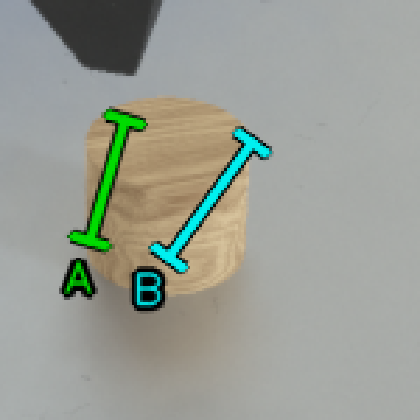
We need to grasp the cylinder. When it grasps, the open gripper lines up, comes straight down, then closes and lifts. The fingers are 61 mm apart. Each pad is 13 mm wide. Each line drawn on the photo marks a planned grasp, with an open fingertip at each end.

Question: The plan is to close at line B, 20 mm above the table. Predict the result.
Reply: It's held firmly, and lifts cleanly.
